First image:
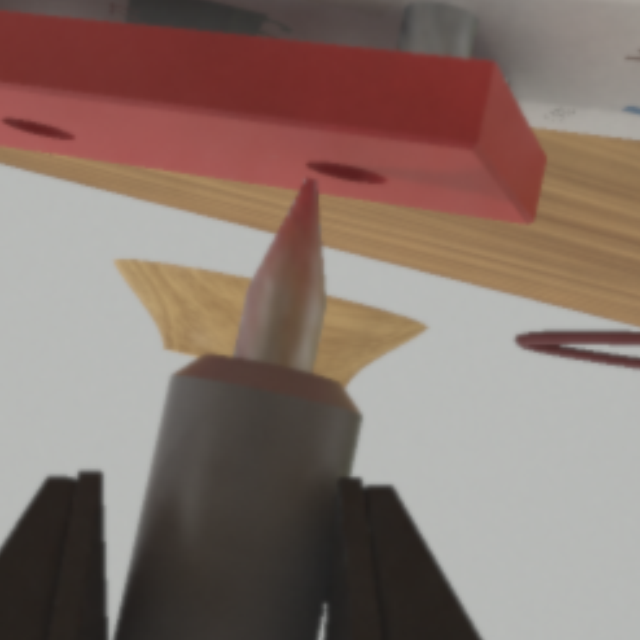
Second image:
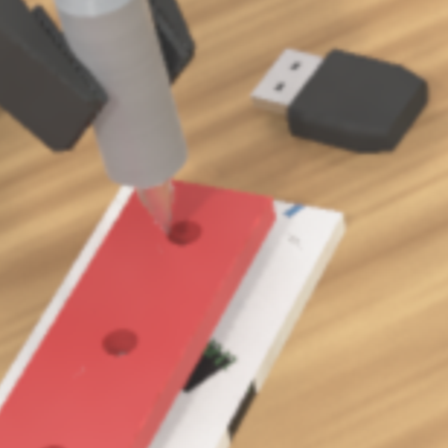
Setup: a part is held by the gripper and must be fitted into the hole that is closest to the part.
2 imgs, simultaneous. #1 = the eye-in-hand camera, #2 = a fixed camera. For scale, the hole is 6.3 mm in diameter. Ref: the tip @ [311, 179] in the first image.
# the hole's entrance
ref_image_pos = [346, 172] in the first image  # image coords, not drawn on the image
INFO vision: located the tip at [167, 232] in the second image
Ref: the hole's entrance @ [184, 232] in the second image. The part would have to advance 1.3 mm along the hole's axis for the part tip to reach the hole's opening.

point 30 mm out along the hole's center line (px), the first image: [263, 567]
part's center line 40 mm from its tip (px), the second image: [114, 47]
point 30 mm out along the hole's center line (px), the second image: [152, 100]
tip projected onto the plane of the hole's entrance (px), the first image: [314, 162]
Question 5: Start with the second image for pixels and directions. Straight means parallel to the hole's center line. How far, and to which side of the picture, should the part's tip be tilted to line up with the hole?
1.9° to the left
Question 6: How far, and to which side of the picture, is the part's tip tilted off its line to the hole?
1.9° to the right
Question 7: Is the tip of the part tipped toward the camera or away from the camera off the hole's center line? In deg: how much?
toward, 2.8 deg
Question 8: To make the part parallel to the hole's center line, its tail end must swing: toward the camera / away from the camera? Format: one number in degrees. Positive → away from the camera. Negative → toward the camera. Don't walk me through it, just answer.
-2.8
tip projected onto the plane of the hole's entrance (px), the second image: [168, 237]
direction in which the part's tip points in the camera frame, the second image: [0.15, 0.68, 0.72]
